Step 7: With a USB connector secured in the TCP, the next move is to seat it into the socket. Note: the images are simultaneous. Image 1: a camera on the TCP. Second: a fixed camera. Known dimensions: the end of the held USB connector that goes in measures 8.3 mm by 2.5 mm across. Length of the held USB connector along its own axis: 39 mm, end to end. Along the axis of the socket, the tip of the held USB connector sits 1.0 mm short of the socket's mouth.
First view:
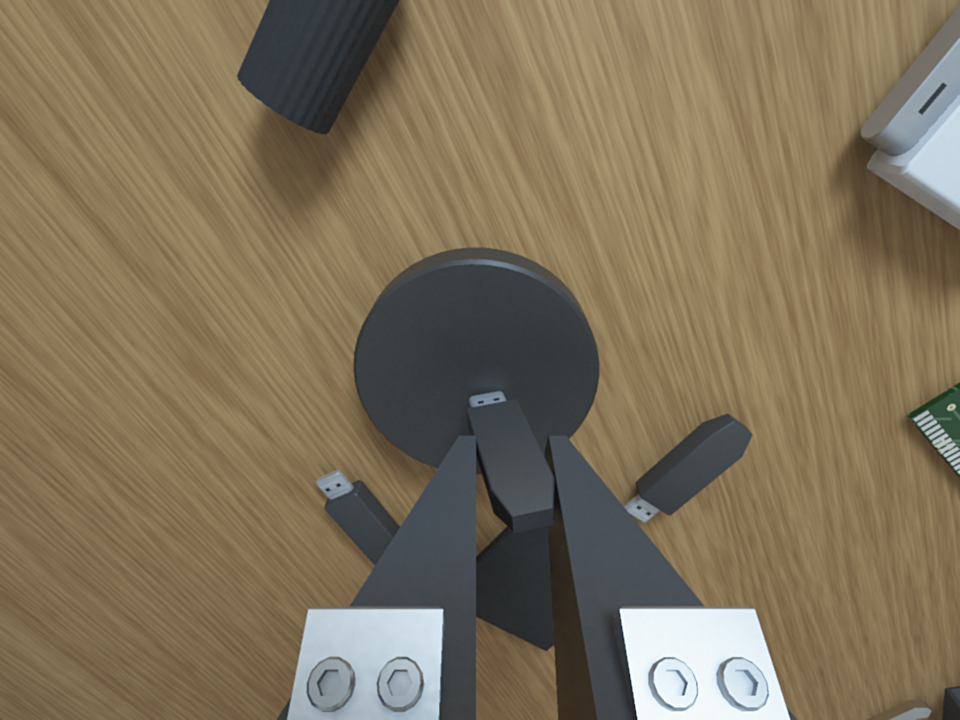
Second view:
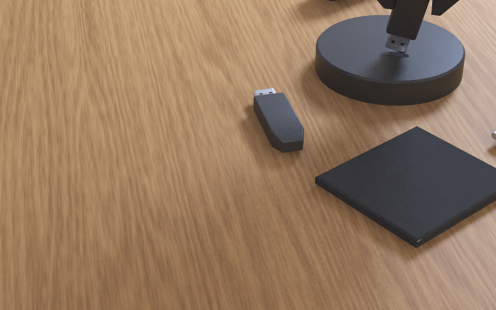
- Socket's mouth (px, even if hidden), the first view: [491, 404]
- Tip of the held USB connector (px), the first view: [486, 397]
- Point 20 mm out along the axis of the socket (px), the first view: [491, 458]
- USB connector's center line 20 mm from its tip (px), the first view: [506, 451]
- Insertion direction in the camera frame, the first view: [0.03, -0.45, 0.89]
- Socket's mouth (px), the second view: [397, 54]
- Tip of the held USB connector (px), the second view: [395, 48]
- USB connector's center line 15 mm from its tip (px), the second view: [407, 14]
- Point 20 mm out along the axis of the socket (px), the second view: [402, 6]
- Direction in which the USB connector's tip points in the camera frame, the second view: [-0.20, 0.78, 0.60]
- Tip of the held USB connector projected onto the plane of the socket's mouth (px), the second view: [395, 51]
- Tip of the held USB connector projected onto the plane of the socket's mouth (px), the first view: [486, 395]
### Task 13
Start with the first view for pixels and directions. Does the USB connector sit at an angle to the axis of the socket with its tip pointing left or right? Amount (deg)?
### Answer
13° left
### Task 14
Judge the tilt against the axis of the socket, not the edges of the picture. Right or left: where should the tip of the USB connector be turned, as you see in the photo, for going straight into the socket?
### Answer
right
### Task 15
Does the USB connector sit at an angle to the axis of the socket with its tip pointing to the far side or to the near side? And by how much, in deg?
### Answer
1° to the near side
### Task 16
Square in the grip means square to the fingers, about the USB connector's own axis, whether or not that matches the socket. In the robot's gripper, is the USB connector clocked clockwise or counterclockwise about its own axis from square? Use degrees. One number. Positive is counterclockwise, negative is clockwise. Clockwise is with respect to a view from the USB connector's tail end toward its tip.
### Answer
5
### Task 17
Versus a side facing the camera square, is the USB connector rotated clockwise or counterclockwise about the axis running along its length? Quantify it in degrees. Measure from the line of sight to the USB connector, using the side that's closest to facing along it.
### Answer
13° clockwise
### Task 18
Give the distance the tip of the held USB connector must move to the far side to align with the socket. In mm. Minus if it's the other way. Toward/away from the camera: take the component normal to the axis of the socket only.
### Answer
2.6
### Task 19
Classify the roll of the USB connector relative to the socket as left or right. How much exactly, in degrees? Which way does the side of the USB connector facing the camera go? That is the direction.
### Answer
11° left
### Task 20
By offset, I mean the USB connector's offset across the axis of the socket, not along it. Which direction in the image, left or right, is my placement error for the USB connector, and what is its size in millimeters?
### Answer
Left, 1.4 mm
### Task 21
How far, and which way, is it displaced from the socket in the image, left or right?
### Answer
1.4 mm left
